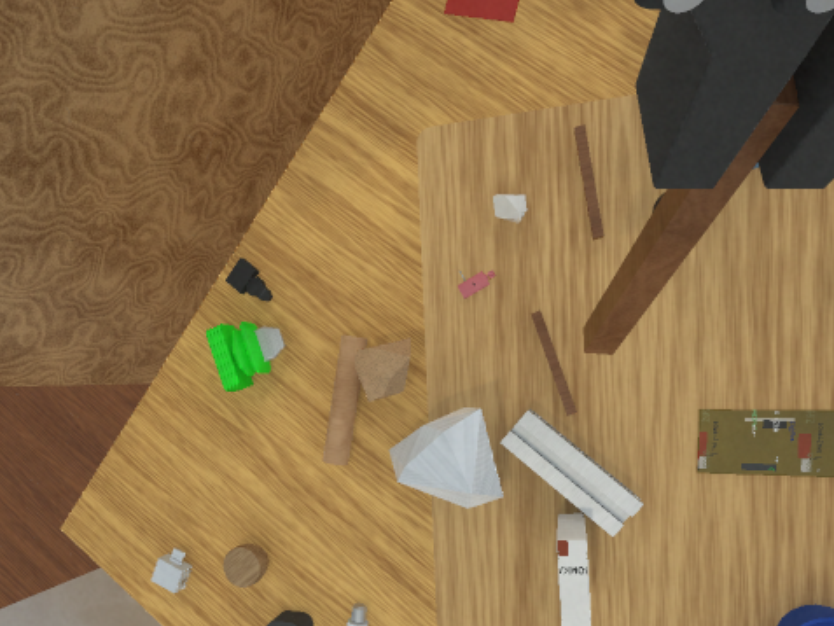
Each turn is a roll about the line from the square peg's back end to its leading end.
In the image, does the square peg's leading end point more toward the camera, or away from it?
Away

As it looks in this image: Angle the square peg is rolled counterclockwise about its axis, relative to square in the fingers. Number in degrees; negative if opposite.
-4.8

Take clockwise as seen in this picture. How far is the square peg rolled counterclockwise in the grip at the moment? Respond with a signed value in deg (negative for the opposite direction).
-4.8
